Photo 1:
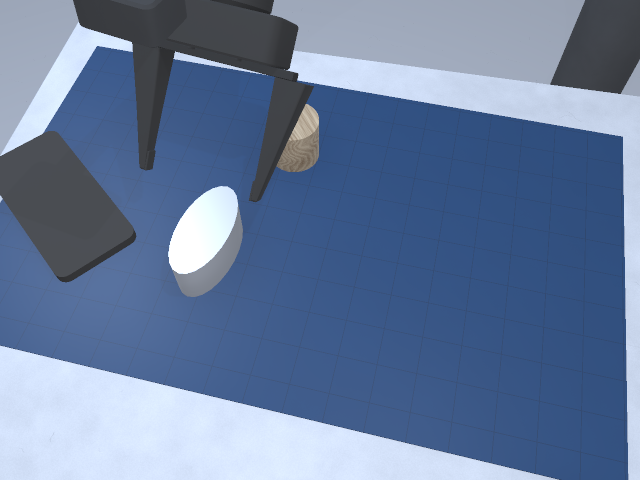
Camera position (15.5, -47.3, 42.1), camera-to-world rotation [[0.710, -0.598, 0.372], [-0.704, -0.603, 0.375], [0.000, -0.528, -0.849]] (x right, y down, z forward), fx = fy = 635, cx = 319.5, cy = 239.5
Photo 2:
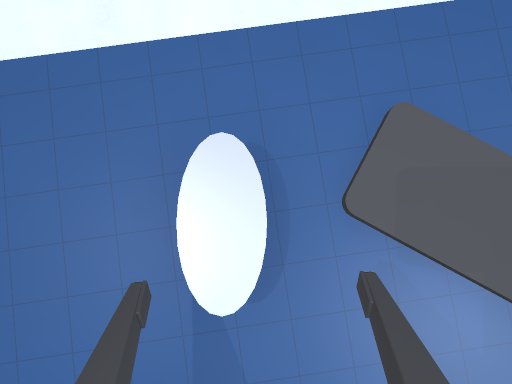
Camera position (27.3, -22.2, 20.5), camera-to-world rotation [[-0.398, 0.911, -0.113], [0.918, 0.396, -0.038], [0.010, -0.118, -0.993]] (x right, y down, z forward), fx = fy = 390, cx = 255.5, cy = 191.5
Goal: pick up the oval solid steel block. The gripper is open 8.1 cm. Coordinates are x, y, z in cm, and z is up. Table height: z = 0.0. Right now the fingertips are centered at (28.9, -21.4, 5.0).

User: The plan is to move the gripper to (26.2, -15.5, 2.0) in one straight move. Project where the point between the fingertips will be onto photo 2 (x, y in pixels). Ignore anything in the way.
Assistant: (392, 273)

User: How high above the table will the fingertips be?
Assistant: 2.0 cm

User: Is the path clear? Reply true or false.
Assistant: false
